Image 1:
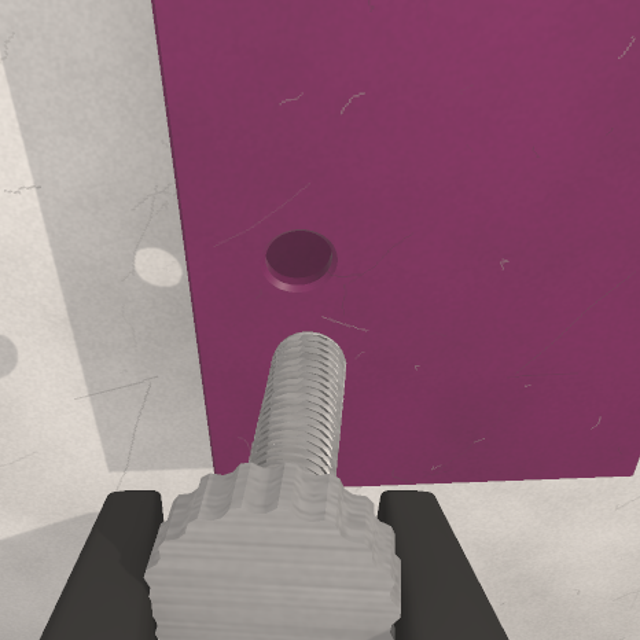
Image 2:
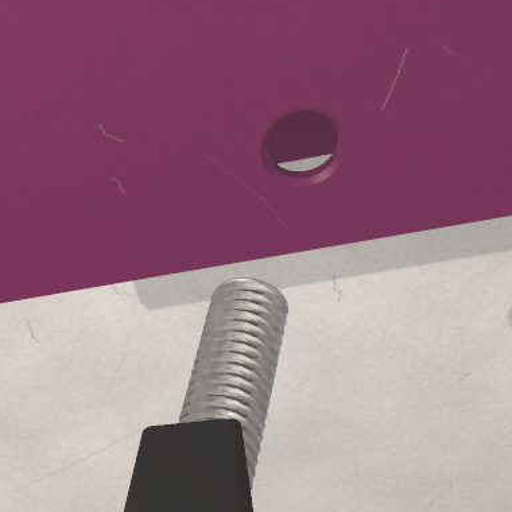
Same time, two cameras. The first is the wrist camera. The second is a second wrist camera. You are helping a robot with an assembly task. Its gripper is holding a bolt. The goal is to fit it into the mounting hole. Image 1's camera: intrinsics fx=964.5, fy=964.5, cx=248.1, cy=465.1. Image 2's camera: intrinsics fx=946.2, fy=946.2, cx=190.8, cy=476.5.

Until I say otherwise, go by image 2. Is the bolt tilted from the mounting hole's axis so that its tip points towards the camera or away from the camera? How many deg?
towards, 7°

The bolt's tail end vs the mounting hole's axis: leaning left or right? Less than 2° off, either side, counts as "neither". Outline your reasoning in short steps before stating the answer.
Tip at (250, 303)
10 mm back along its center line: (231, 382)
If it were straight, that would be at (254, 371)
The difference has a component of 24.8 px left
At about 10.74 px/mm, that's 24.8 / 10.74 = 2.3 mm
Its tail end leans asin(2.3 / 10) = 13° that way, so its tip points right
Answer: left

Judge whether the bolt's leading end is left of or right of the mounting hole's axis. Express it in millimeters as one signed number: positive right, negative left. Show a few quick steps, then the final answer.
Tip at (250, 303), mounting hole at (303, 148)
Gap along the axis ≈ 27.2 mm
Pushed straight in, it lands at (240, 158)
Its miss has a component of 63.2 px left
Scale that way ≈ 8.56 px/mm
Offset = 63.2 / 8.56 = 7.4 mm
Answer: -7.4
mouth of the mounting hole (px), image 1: (299, 261)
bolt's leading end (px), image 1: (309, 363)
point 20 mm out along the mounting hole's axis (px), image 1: (304, 367)
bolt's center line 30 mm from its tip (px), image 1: (279, 547)
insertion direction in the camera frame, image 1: [0.00, -0.75, 0.66]
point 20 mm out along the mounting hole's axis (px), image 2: (318, 250)
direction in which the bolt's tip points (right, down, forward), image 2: [0.21, -0.83, 0.51]
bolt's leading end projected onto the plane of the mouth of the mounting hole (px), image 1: (300, 213)

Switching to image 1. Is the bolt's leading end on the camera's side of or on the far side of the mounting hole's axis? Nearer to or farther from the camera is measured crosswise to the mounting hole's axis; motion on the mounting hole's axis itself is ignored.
camera's side
